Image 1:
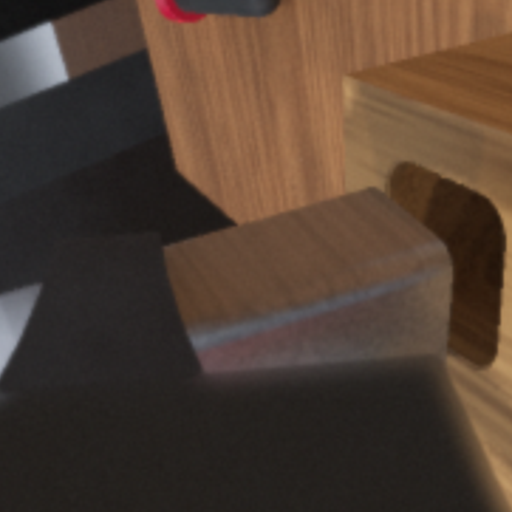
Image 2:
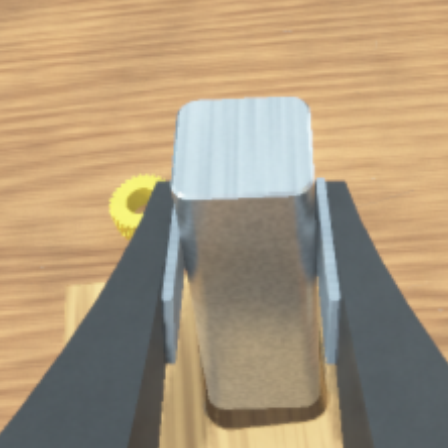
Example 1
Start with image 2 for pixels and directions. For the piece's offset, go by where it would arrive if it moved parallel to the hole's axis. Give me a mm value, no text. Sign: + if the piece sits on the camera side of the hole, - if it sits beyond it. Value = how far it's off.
1.9
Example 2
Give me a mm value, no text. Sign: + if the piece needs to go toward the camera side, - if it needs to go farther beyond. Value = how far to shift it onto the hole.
-1.9
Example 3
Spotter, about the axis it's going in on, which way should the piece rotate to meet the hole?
Counterclockwise
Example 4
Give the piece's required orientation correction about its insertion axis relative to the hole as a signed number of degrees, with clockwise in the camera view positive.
-5.7°
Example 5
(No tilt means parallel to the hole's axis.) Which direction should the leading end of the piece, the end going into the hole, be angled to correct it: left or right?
left
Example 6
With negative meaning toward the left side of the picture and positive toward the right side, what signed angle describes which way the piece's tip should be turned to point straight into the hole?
-2.8°
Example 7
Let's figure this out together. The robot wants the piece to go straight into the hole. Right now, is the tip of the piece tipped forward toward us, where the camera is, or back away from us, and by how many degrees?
Forward toward us, 4.9 degrees.
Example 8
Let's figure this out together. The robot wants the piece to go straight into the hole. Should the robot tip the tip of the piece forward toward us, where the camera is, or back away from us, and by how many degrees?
Back away from us, 4.9 degrees.
